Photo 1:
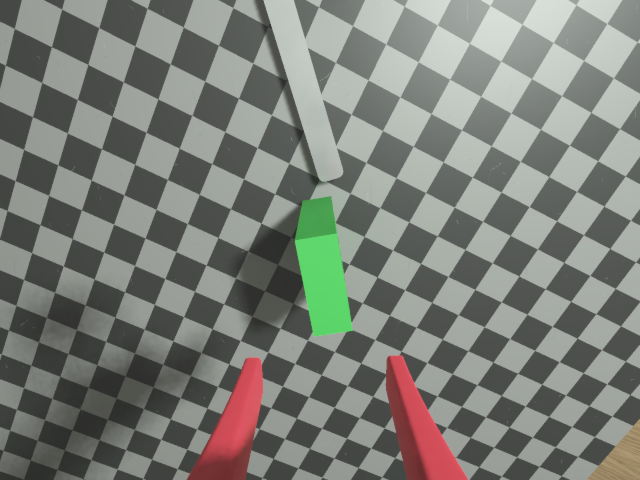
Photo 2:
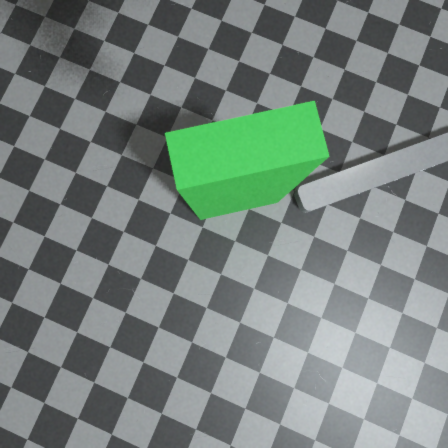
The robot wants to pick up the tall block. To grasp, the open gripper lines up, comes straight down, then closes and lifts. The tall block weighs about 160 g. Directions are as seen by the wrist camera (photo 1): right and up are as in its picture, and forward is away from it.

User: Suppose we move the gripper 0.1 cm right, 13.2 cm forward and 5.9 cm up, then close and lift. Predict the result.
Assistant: It's held firmly, and lifts cleanly.

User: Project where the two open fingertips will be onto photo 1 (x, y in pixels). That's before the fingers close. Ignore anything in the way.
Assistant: (293, 219) and (355, 217)

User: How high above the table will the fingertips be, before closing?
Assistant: 7.9 cm

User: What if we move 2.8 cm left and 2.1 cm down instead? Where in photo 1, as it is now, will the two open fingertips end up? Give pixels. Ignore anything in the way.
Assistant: (177, 439) and (300, 437)

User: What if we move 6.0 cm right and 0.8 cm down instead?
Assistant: (442, 399) and (566, 397)

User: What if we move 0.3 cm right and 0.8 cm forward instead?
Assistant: (275, 367) and (392, 365)

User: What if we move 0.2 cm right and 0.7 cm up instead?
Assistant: (268, 353) and (391, 351)
